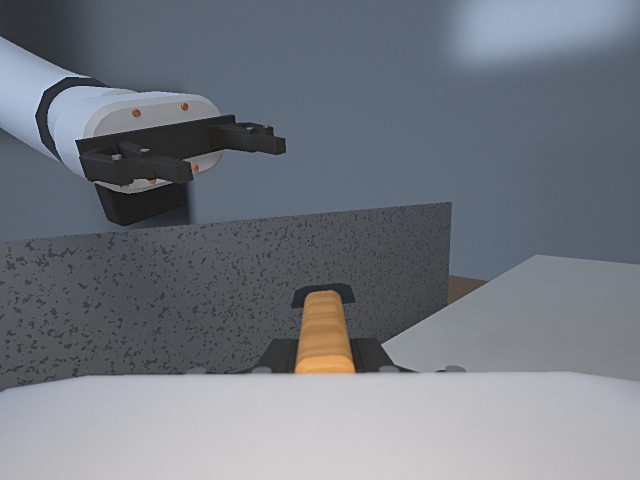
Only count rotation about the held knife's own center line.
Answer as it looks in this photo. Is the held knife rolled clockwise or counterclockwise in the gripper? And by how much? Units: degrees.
Counterclockwise, 5 degrees
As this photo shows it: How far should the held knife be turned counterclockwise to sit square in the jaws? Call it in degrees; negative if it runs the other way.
-5
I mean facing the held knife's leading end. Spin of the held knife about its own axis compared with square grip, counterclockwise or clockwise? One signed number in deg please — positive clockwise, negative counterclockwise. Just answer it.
5
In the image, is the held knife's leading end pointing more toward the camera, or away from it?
Away
